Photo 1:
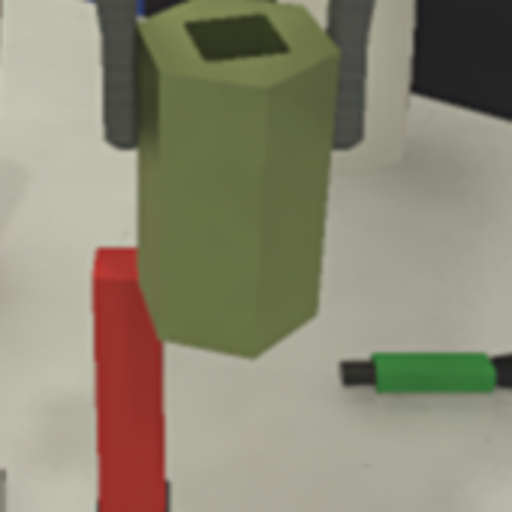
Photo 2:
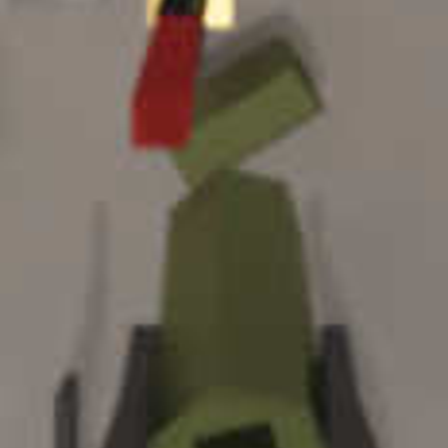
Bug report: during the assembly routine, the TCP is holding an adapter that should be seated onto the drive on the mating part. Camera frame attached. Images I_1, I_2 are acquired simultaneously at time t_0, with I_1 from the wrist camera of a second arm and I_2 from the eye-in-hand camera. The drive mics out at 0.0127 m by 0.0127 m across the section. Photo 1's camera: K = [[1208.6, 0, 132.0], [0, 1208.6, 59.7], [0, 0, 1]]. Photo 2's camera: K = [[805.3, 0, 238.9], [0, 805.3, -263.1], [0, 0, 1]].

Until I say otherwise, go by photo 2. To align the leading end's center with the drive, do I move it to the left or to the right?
Left
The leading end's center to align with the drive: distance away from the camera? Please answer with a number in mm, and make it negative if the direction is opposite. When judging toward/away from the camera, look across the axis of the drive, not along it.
-19.0
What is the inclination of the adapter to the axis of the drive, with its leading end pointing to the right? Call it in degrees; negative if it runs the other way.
-2
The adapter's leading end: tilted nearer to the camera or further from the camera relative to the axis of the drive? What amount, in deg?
Nearer, 11°
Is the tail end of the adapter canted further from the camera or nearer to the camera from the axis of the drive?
Further
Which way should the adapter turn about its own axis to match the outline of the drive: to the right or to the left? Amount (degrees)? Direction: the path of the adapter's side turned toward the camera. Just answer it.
Right, 15°
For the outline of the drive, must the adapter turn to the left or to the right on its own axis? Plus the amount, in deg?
Right, 15°
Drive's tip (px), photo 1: x=127, y=262
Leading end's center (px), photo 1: x=226, y=298
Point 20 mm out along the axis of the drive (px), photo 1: x=125, y=162
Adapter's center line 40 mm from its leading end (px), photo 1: x=233, y=90
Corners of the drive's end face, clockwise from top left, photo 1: x=96, y=247, x=163, y=247, x=161, y=279, x=91, y=279
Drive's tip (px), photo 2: x=160, y=120
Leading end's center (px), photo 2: x=236, y=223
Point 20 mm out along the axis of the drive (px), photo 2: x=150, y=167
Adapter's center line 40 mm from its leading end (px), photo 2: x=240, y=405
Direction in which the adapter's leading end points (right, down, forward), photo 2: [-0.02, -0.19, 0.98]
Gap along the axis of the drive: 4.2 mm
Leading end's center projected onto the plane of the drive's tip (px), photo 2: x=237, y=212
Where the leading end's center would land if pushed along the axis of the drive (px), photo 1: x=225, y=321
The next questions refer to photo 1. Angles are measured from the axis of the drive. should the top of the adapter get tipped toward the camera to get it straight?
no
